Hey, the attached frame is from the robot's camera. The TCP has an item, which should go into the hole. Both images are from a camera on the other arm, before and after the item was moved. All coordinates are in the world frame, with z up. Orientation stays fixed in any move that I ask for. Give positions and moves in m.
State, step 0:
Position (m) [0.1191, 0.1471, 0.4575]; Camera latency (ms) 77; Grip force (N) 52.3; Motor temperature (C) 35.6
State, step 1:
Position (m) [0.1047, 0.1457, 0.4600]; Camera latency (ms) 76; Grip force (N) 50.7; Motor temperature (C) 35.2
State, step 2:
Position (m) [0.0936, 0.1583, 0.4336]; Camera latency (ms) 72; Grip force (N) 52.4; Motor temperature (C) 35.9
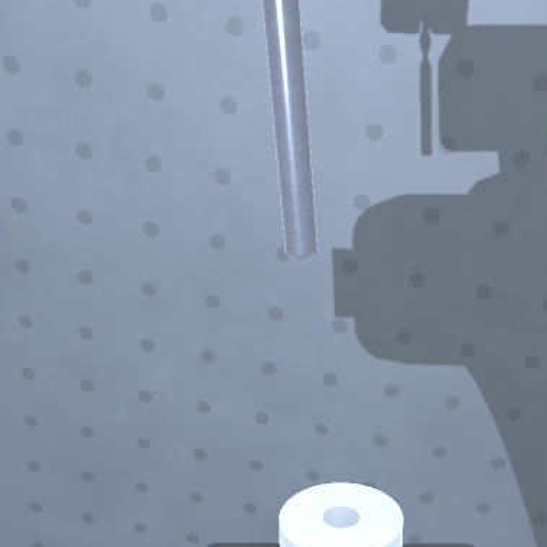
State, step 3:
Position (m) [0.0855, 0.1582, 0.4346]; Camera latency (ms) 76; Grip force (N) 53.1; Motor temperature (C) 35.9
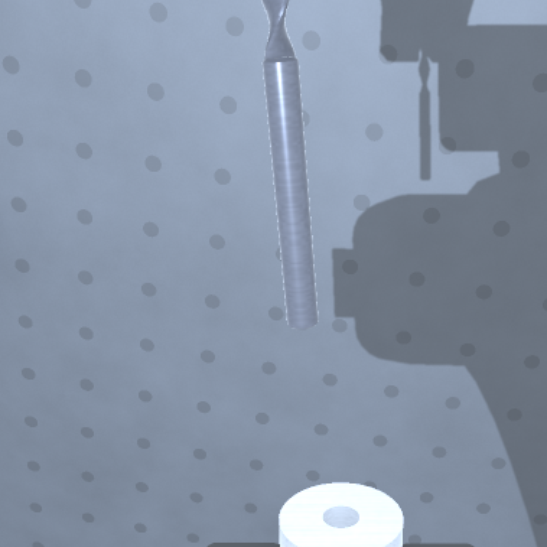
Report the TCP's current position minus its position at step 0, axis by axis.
[-0.0336, 0.0111, -0.0229]

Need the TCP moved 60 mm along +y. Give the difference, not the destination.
[0.0000, 0.0600, 0.0000]
